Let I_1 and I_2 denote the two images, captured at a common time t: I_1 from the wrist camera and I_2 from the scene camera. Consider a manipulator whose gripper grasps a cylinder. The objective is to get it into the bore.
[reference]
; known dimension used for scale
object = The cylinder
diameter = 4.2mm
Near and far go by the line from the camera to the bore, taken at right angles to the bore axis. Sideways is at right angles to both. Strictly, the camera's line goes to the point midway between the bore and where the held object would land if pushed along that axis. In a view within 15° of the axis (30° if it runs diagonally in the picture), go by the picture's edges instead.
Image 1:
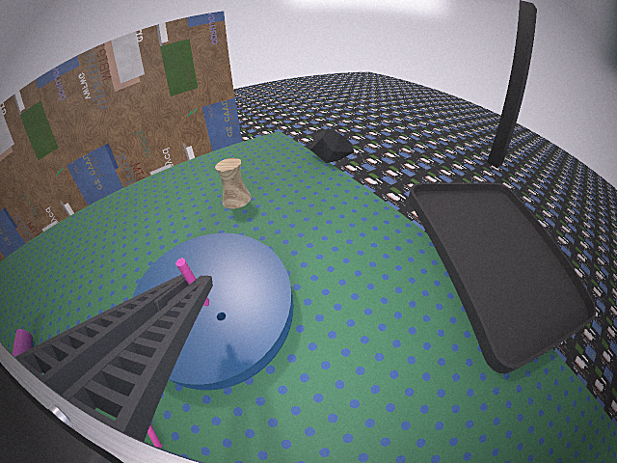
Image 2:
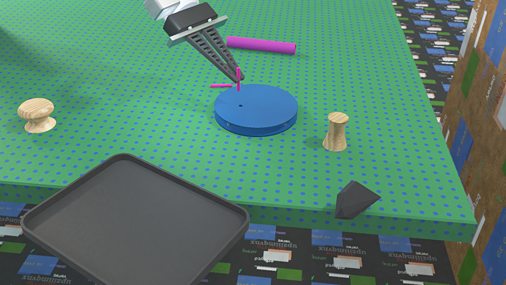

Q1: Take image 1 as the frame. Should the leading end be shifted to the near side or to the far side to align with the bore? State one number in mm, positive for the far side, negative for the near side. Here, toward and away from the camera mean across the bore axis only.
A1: 3.0
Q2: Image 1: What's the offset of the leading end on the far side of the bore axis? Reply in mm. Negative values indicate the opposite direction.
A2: -3.0
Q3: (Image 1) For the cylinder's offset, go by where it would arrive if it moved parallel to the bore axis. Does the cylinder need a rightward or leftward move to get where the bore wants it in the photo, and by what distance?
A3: Rightward, 2.6 mm
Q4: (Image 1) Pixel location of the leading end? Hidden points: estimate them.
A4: (207, 304)
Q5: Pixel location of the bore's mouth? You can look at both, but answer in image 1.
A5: (221, 316)
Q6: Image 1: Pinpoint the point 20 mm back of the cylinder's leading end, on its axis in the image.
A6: (191, 280)
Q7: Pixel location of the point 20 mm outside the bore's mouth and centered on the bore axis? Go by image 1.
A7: (208, 297)
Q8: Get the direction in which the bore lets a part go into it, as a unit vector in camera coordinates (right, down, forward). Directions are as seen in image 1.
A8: [0.04, 0.72, 0.69]
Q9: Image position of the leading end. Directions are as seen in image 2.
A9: (238, 90)
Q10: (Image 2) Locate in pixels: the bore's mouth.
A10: (240, 105)
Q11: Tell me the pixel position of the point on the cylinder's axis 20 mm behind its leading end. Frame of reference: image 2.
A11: (238, 76)
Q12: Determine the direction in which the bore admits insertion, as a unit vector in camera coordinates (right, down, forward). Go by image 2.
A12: [-0.02, 0.81, 0.58]
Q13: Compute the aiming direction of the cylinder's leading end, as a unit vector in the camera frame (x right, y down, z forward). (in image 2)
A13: [-0.02, 0.81, 0.58]
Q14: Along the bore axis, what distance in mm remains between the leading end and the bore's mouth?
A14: 19.8 mm
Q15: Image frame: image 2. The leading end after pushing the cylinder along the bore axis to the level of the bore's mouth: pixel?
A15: (238, 104)
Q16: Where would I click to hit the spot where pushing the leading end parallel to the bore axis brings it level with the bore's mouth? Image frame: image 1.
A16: (219, 322)
